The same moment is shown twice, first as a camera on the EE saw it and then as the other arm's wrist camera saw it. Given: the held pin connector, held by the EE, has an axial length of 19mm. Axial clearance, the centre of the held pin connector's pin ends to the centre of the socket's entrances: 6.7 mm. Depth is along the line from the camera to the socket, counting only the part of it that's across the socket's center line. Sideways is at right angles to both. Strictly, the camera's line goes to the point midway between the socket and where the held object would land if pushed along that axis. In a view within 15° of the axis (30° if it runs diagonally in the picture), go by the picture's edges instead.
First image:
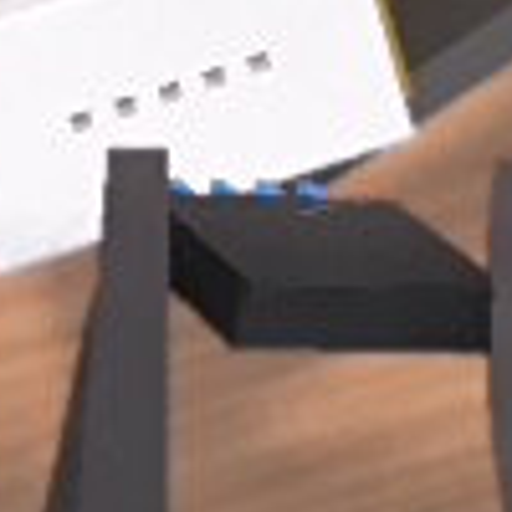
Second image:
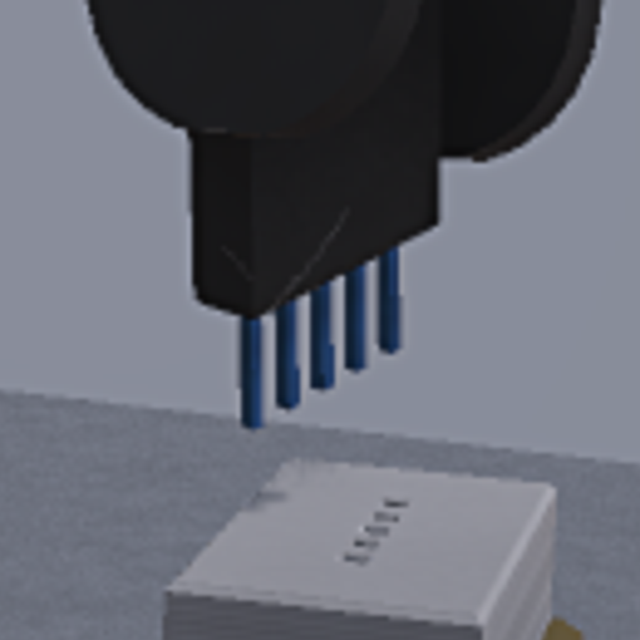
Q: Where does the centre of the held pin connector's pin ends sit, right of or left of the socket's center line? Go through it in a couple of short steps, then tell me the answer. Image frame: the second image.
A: Leading end at (322, 386), socket at (374, 529)
Gap along the axis ≈ 6.7 mm
Pushed straight in, it lands at (316, 526)
Its miss has a component of 57.8 px left
Scale that way ≈ 21.43 px/mm
Offset = 57.8 / 21.43 = 2.7 mm
Answer: left
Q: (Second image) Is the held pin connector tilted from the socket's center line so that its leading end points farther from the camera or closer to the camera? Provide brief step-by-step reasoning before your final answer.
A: If it were straight, the held pin connector would be seen about 77° from end-on
It's seen about 64° from end-on
Its rear end leans 77 - 64 = 13° closer to the camera, so its leading end points farther from the camera
Answer: farther
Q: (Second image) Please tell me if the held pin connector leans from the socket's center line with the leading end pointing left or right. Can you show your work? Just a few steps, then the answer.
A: Leading end at (322, 386)
10 mm back along its center line: (319, 188)
If it were straight, that would be at (331, 174)
The difference has a component of 11.2 px left
At about 21.9 px/mm, that's 11.2 / 21.9 = 0.5 mm
Its rear end leans asin(0.5 / 10) = 3° that way, so its leading end points right
Answer: right
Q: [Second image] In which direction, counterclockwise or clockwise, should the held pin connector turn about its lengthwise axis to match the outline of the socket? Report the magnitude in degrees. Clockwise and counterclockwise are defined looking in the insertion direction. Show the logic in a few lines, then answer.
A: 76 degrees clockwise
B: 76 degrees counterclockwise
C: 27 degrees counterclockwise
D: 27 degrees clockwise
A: Across its leading end, its midline runs from (316, 384) to (329, 389)
Matched to the socket, that would run from (314, 386) to (330, 387)
So it's rolled about 27° clockwise
Answer: C
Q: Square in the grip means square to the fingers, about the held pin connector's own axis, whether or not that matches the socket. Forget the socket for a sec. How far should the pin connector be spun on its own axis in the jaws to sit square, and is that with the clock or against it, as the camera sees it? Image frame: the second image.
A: 8 degrees against the clock
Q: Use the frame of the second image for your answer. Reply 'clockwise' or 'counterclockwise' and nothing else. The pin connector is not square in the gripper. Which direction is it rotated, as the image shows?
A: clockwise
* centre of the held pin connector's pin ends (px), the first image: (216, 185)
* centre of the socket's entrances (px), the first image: (171, 94)
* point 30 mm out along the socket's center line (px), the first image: (280, 352)
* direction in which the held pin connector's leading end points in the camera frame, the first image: [-0.33, -0.13, 0.94]
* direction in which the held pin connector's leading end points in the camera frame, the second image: [0.04, 0.94, 0.35]
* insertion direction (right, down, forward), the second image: [-0.03, 0.99, 0.13]
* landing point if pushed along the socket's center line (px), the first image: (194, 134)
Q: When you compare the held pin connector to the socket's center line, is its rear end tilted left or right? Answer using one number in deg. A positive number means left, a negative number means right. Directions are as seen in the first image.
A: -13
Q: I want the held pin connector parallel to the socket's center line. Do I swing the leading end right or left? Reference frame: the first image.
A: right
